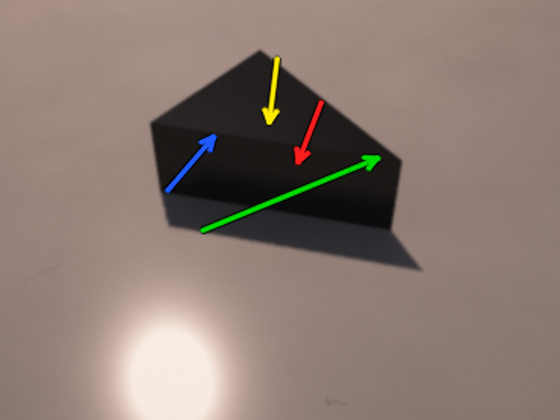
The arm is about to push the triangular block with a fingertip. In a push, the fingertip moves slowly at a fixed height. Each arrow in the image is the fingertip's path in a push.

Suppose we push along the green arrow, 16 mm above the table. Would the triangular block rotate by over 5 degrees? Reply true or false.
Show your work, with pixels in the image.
The push goes from [202, 230] to [377, 158].
In the image, it goes mostly right.
The center of mass is at [267, 142]. Projected to the push's height, it's at [267, 134].
The push's line passes below the center of mass.
Pushing right, below the center of mass, turns it counterclockwise.
Answer: true
